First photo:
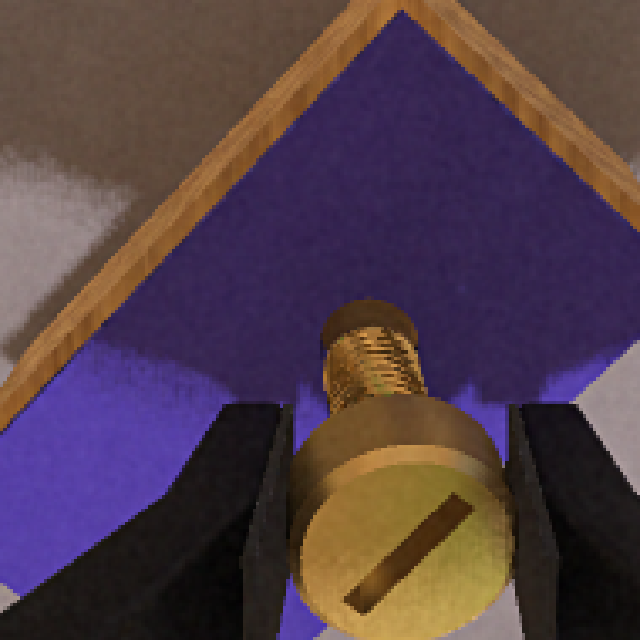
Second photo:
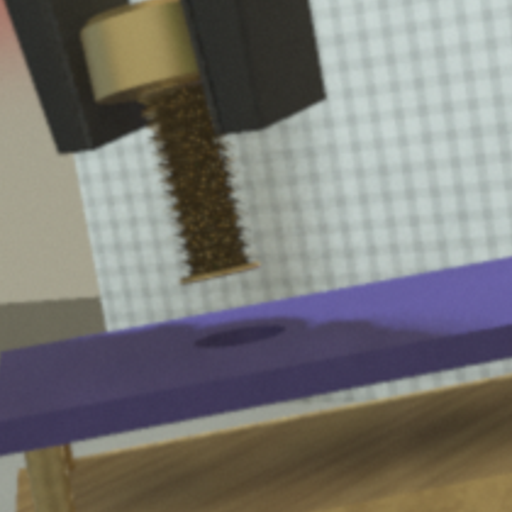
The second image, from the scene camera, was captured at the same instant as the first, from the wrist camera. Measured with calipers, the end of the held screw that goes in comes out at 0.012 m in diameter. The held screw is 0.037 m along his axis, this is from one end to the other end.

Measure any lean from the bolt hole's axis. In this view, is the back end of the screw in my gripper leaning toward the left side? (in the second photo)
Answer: Yes
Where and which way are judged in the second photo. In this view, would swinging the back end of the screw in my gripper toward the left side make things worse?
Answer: Yes
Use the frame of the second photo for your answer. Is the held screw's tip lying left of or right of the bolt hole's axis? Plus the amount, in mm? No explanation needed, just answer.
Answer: left, 1.1 mm
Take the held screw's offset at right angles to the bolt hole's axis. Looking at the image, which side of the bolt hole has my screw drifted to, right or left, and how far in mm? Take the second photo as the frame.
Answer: Left, 1.1 mm
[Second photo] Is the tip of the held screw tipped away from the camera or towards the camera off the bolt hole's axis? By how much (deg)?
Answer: towards, 7 deg
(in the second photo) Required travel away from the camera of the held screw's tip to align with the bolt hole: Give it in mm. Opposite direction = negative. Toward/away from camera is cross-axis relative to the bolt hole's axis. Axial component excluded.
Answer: 0.5
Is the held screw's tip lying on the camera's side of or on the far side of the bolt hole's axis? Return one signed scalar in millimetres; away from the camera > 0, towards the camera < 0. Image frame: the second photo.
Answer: -0.5
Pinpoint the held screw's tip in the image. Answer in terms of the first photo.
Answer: (371, 366)
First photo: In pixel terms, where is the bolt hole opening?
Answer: (369, 345)
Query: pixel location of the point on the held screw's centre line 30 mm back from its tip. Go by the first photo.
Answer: (399, 509)
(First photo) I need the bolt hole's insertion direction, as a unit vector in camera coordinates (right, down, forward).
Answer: [0.00, -0.29, 0.96]
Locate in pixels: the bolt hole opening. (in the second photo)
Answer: (239, 336)
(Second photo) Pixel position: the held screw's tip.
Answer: (220, 276)
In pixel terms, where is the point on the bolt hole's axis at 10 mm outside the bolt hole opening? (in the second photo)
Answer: (227, 266)
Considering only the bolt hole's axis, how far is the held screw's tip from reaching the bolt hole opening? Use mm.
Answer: 8.8 mm
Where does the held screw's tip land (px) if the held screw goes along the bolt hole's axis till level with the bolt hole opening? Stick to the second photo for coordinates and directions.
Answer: (231, 338)
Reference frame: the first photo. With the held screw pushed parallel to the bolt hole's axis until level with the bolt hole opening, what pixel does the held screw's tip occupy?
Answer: (372, 337)
